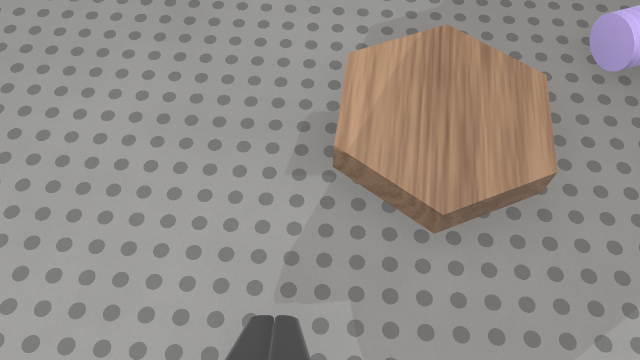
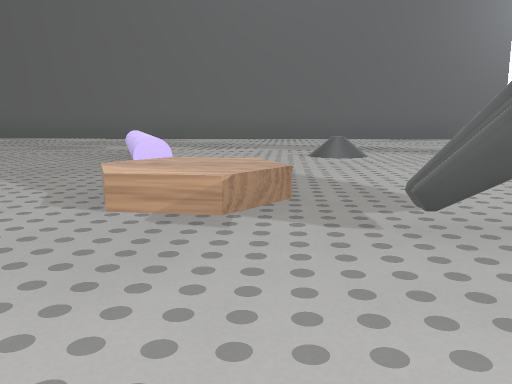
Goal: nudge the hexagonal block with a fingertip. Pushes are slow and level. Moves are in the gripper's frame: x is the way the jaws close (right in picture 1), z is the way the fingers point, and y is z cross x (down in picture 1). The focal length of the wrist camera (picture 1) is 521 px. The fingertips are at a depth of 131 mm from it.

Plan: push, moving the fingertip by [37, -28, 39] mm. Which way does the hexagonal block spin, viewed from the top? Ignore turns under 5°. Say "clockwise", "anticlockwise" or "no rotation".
no rotation

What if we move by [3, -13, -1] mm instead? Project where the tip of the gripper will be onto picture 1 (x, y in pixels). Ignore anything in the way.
[285, 283]
